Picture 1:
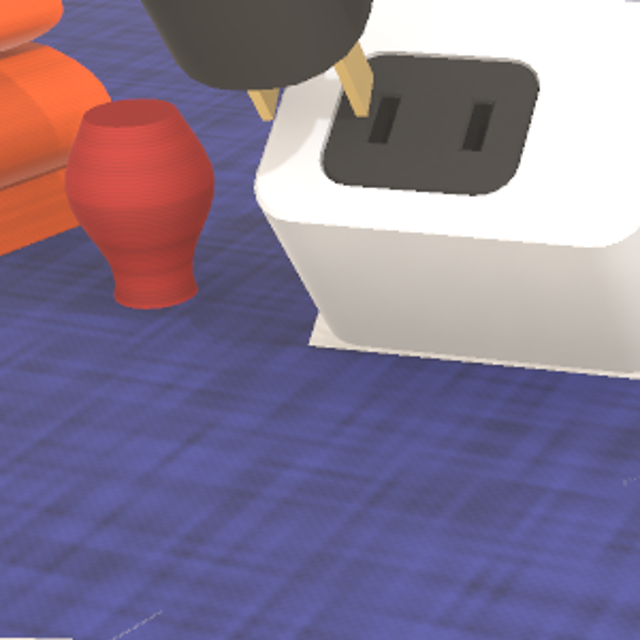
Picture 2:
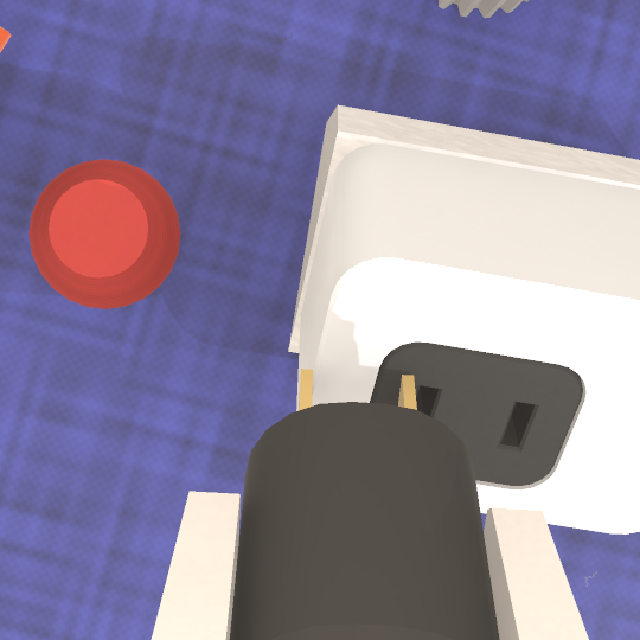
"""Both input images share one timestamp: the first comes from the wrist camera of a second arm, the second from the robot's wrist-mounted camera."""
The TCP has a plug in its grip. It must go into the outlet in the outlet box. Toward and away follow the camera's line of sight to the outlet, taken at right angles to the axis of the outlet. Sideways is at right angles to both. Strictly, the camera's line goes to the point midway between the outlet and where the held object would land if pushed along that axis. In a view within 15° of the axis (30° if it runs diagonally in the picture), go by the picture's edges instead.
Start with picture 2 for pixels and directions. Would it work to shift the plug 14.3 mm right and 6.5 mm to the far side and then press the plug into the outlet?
Not yet. Roll the plug 7.6° clockwise, as seen from its tail end. Then make that move, and push it straight in.
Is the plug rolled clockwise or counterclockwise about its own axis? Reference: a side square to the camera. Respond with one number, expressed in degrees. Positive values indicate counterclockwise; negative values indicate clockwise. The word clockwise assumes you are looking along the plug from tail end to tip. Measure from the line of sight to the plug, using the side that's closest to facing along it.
-5.6
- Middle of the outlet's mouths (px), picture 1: (429, 121)
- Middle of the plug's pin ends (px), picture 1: (319, 100)
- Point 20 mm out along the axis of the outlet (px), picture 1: (388, 17)
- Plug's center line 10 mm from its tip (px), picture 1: (295, 50)
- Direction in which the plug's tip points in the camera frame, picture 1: [0.16, 0.43, 0.89]
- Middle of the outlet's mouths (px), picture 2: (470, 419)
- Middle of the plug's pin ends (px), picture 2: (355, 389)
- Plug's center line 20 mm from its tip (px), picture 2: (358, 499)
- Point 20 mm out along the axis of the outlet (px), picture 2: (487, 530)
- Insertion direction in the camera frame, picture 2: [0.04, -0.54, 0.84]
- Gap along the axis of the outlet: 0.3 mm
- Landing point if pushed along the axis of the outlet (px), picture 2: (355, 388)
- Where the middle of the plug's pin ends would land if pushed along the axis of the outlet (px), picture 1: (319, 101)
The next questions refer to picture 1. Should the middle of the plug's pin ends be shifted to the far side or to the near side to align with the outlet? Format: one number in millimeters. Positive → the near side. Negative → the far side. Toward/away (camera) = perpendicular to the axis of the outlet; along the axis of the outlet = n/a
10.2
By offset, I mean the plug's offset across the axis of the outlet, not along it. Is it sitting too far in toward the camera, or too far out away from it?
Too far out away from it
